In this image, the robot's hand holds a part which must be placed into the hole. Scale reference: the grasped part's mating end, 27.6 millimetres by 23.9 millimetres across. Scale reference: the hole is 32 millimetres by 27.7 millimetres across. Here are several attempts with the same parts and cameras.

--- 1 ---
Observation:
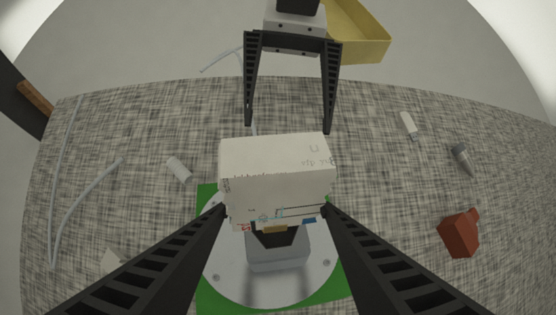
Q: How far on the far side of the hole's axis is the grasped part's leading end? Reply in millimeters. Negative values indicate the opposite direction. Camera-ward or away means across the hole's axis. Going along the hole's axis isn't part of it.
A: 2.3
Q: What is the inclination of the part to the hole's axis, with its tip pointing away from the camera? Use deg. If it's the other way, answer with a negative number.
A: 1.3
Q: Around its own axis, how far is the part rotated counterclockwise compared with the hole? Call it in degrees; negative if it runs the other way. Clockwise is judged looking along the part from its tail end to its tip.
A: -0.3
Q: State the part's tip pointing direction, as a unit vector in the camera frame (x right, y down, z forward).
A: [-0.05, 0.64, 0.76]
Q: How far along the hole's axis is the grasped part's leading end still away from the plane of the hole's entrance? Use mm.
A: 10.6 mm

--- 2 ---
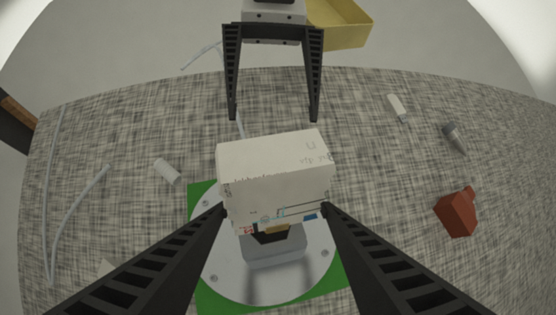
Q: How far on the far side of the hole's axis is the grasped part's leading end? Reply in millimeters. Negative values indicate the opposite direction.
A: 0.6
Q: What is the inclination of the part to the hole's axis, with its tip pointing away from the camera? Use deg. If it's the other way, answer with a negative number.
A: -0.2
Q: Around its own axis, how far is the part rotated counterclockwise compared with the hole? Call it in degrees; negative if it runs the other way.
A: -0.1
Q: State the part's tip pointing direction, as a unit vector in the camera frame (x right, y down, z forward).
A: [-0.02, 0.64, 0.77]
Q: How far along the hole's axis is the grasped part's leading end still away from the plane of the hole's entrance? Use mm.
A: 3.8 mm

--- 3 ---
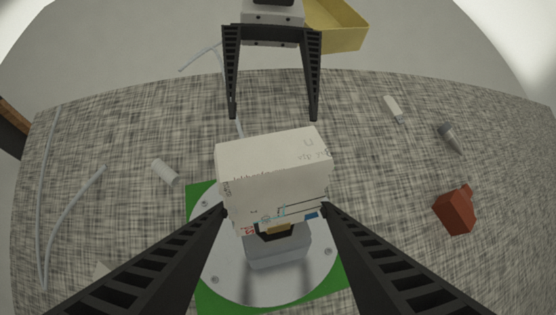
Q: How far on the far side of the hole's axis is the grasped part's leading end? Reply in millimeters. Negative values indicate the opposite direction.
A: -0.1
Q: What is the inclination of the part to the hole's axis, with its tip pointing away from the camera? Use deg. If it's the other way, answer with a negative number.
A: 0.0
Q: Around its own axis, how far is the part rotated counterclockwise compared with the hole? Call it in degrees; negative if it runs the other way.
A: 0.0
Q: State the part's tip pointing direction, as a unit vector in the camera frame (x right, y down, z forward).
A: [0.00, 0.66, 0.75]
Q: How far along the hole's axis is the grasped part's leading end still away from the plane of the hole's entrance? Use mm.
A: 0.1 mm

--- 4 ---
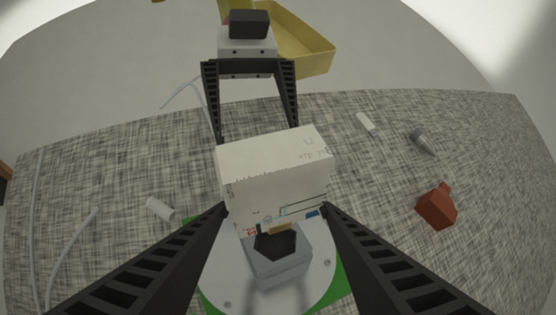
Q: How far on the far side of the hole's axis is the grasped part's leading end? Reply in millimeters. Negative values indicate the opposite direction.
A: 5.4
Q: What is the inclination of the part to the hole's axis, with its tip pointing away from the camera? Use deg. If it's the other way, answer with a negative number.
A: 6.0
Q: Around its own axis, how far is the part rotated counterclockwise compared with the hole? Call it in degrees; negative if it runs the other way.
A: -6.3
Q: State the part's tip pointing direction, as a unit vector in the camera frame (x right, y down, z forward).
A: [0.00, 0.66, 0.75]
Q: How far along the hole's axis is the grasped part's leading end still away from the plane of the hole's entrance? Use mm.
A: 21.0 mm

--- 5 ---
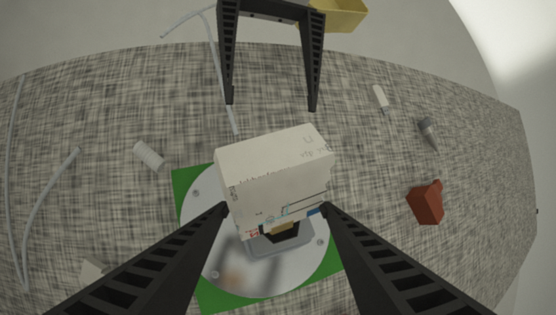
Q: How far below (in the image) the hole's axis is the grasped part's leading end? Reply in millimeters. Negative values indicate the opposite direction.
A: 0.4
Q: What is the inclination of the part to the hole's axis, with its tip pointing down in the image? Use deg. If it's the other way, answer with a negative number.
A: 10.4
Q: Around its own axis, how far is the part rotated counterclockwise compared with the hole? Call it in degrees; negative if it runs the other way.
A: 2.4
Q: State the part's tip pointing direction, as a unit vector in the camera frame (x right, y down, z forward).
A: [0.00, 0.66, 0.75]
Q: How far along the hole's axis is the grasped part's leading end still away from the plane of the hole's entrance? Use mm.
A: 2.9 mm

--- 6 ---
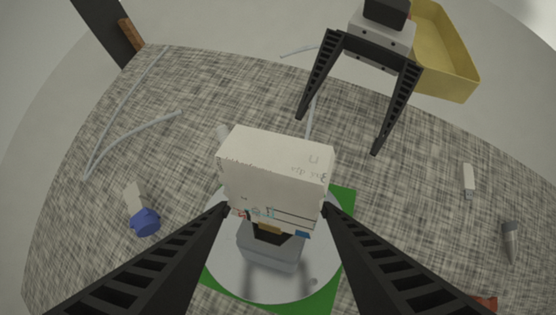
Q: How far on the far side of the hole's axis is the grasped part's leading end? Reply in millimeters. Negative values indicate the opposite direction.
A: 1.0
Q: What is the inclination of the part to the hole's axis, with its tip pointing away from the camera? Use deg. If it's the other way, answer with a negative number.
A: 0.0
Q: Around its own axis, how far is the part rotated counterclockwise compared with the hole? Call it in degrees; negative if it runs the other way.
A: 0.0
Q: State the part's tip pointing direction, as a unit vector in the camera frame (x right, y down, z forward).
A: [0.00, 0.66, 0.75]
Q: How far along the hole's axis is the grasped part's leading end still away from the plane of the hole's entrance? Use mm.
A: 4.6 mm

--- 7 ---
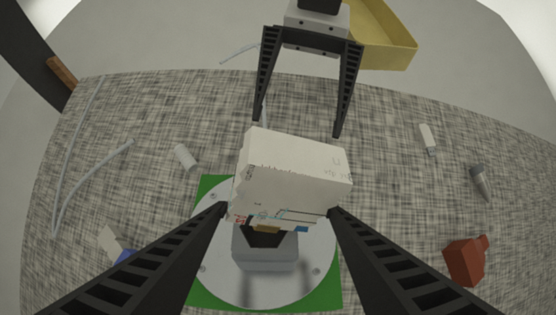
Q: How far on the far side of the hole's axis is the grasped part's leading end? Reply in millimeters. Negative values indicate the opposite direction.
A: 4.1
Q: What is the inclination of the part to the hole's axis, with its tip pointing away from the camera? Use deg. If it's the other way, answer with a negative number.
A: 3.0
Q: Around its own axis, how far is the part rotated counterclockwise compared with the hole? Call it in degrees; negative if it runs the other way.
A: 0.0
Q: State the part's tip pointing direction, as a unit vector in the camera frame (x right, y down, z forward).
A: [-0.31, 0.62, 0.72]
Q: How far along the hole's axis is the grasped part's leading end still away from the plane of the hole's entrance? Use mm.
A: 5.9 mm

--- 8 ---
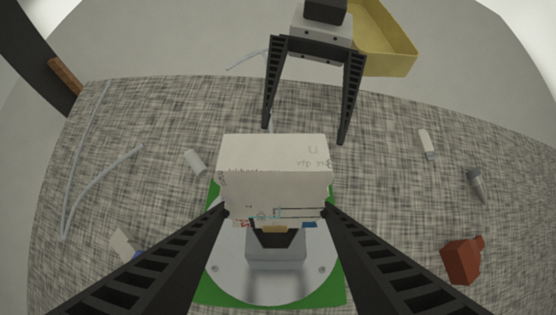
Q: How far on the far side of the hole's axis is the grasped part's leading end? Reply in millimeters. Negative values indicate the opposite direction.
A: 0.0
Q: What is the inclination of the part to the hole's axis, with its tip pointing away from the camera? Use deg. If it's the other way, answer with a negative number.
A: 0.0
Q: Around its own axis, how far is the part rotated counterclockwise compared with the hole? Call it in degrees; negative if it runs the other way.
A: 0.0
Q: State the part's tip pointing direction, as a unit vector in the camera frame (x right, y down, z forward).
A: [0.00, 0.66, 0.75]
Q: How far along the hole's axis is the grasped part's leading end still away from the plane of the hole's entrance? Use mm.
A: 18.1 mm
